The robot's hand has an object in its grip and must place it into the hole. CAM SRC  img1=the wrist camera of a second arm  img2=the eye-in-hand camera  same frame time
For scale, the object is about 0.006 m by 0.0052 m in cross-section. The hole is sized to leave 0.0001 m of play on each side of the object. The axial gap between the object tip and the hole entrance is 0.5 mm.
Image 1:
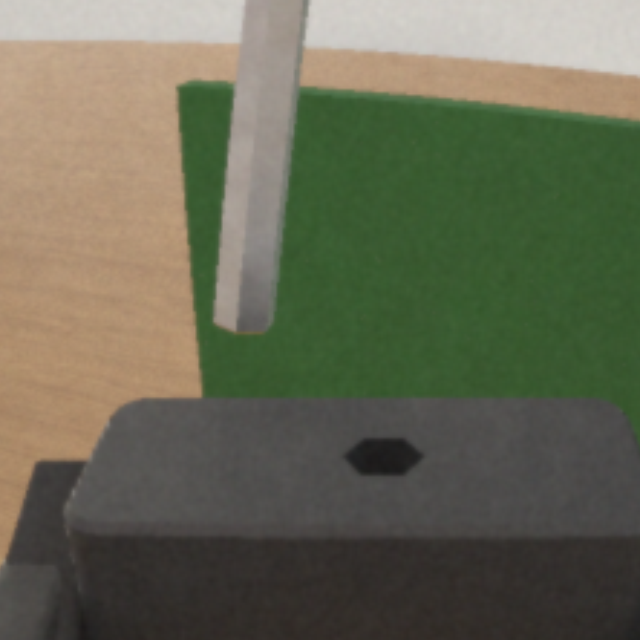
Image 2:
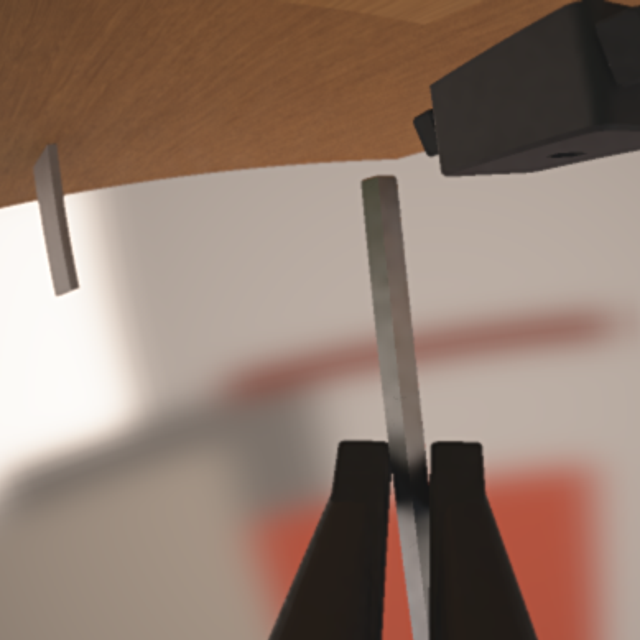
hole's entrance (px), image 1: [383, 456]
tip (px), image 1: [243, 325]
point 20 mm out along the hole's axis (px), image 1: [381, 197]
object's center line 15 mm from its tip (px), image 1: [258, 171]
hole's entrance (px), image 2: [566, 155]
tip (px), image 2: [379, 179]
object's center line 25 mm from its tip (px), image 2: [396, 347]
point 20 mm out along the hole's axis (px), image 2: [580, 289]
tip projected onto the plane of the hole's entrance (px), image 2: [378, 176]
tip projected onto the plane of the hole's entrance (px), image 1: [243, 330]

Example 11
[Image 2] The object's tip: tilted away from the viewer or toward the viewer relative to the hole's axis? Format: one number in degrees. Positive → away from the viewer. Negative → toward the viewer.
9.2

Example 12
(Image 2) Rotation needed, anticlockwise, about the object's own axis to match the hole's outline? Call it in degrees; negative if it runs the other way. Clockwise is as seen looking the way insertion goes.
-23.5

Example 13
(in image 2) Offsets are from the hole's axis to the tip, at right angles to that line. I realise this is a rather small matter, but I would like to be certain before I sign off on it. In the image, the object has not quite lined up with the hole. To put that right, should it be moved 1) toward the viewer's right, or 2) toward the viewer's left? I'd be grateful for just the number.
1

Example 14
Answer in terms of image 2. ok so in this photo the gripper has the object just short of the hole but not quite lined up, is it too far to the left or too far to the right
too far to the left
